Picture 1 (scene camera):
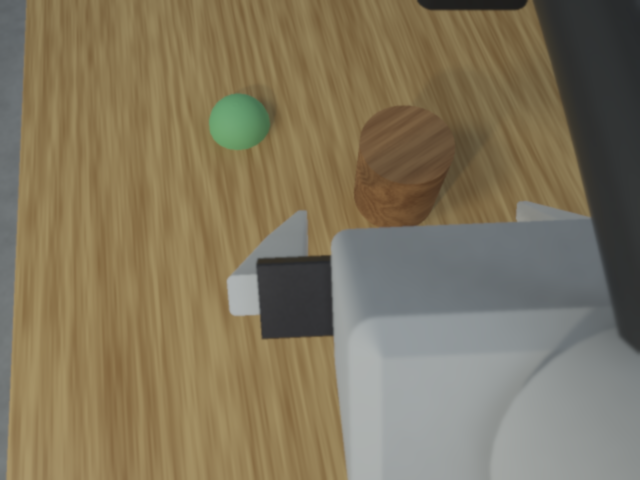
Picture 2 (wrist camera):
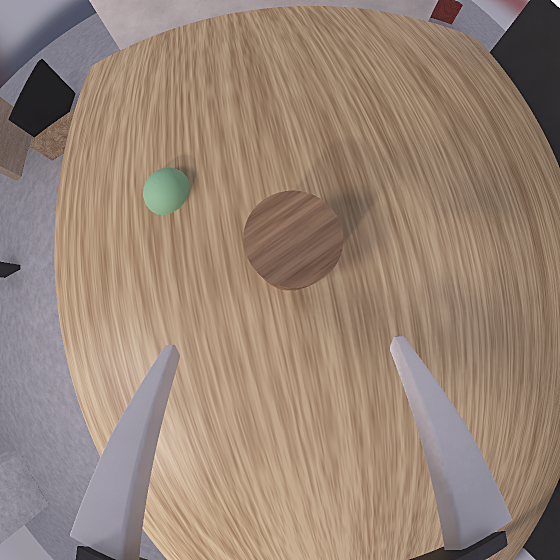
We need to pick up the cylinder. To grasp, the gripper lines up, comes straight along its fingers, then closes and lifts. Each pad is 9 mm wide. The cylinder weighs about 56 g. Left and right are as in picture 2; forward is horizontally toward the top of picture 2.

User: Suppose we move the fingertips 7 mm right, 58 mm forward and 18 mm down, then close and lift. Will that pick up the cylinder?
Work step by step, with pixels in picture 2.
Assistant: Open fingertips: (208, 226) and (386, 221)
Their height above the table: 50 mm
Way in: clear.
The fingers overlap it by 6 mm from their tips.
Width at the pads: 47 mm
Once gripped, the pads press on it about 5° from head-on.
Weight: about 56 g
Center of mass: (291, 247)
The pads can hold that.
Answer: Yes.

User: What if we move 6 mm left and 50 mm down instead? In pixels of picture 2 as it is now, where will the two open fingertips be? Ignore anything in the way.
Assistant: (201, 333) and (349, 328)

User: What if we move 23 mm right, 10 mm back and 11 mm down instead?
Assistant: (234, 368) and (421, 353)

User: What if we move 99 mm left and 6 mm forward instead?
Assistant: (40, 319) and (159, 326)

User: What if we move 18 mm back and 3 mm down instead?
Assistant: (182, 388) and (386, 380)
